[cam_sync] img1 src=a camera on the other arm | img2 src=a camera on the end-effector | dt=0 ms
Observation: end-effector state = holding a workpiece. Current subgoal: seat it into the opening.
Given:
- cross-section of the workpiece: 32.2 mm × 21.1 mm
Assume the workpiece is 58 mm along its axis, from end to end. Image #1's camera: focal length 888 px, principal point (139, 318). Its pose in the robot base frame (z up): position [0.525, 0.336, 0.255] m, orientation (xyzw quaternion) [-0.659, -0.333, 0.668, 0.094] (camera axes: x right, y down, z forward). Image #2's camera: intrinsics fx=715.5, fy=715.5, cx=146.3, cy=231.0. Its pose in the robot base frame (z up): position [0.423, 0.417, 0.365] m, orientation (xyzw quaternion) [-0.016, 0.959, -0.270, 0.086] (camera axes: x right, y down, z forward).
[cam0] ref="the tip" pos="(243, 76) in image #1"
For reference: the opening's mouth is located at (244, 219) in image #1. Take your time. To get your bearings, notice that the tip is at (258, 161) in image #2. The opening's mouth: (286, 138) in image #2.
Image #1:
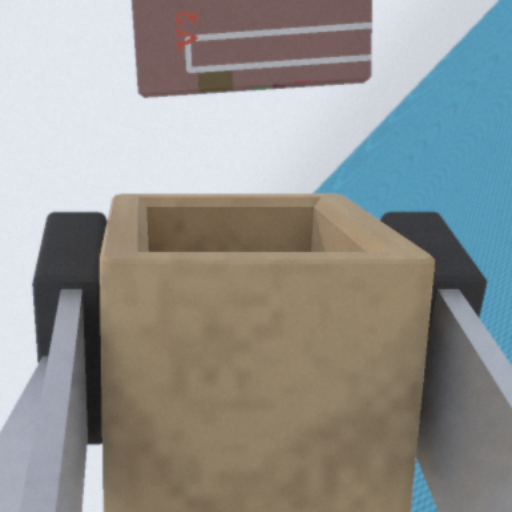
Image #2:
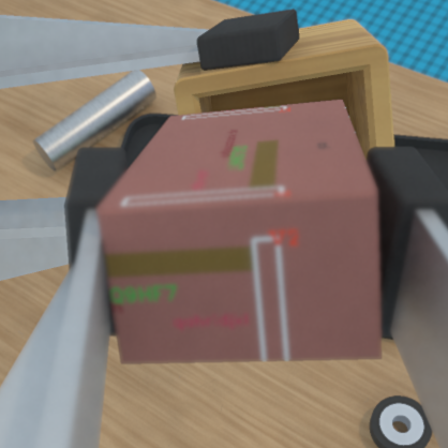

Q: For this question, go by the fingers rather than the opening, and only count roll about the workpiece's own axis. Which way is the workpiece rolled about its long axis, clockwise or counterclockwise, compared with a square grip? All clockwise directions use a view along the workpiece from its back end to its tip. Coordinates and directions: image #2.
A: Counterclockwise

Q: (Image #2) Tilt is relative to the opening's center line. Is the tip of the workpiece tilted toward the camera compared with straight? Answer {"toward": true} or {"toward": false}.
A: {"toward": false}

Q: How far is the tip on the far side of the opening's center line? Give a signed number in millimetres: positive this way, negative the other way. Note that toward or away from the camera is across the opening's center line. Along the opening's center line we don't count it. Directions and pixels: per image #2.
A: -1.3

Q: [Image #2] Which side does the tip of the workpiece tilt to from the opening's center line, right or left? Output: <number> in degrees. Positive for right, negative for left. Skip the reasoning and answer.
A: 3.1

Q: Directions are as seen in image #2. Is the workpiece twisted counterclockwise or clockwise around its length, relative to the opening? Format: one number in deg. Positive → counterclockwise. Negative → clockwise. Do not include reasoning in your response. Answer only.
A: -3.3
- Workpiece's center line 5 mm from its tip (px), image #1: (242, 28)
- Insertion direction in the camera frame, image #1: [0.00, 0.96, 0.28]
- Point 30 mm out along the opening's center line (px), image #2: (296, 186)
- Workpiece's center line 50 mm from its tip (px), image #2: (242, 258)
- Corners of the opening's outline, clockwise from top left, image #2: (198, 99), (364, 70), (373, 177), (215, 199)
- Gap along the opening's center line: 16.7 mm
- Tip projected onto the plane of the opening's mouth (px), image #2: (257, 137)
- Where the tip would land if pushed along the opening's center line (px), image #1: (238, 229)

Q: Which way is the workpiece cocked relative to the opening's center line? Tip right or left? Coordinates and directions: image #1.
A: Right
